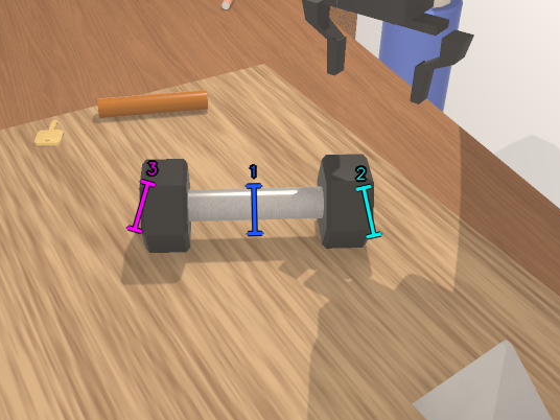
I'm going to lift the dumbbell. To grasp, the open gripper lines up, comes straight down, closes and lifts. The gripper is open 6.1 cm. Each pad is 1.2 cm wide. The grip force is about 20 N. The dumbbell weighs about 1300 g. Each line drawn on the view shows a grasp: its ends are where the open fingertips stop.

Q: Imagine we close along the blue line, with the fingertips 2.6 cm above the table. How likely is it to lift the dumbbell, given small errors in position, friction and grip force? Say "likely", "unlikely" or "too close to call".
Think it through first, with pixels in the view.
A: Open fingertips: (254, 233) and (253, 186)
Way in: clear.
The fingers overlap it by 1.6 cm from their tips.
Width at the pads: 2.3 cm
Once gripped, the pads press on it head-on.
Weight: about 1300 g
Center of mass: (255, 204), 0.1 cm horizontally from the middle of where it's gripped
The pads can hold that.
Answer: likely
